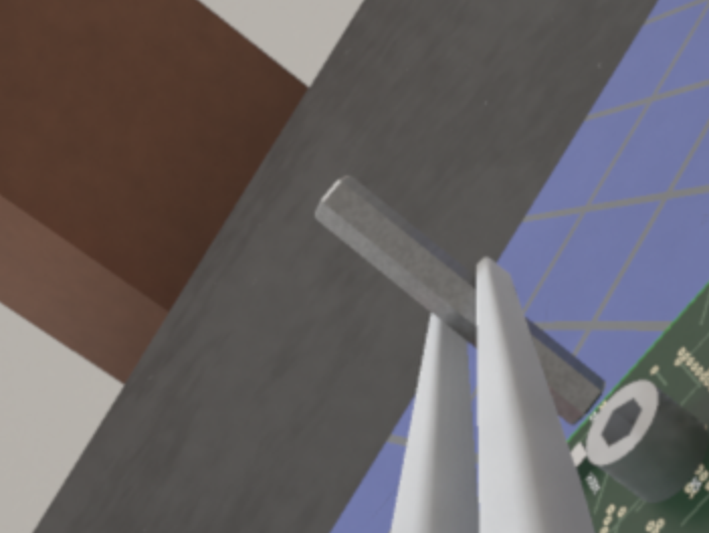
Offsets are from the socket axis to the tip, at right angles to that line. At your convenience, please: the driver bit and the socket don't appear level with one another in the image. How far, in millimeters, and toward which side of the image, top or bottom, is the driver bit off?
Toward the bottom, 0.9 mm
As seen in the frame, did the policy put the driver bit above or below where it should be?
Below
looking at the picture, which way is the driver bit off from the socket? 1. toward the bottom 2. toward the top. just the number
1
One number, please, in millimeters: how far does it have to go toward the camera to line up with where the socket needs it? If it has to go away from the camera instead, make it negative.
-7.4 mm
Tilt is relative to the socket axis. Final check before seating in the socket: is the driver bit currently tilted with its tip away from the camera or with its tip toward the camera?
It is tilted with its tip 20° toward the camera.
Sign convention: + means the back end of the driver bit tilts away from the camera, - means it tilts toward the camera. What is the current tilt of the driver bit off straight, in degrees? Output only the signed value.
+20
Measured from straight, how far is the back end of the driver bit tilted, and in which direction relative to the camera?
20°, away from the camera
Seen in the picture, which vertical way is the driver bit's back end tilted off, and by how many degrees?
Up, 2°
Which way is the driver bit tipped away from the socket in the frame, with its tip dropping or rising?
dropping
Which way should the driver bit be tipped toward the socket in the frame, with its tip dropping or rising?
rising
